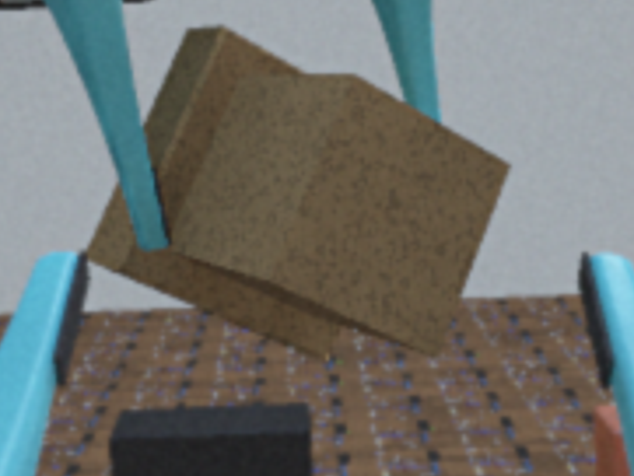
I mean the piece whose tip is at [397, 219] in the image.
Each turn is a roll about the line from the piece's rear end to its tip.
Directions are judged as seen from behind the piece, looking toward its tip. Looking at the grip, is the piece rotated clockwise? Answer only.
No
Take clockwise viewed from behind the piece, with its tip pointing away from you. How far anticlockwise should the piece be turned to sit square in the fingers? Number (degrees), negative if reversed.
-31.6
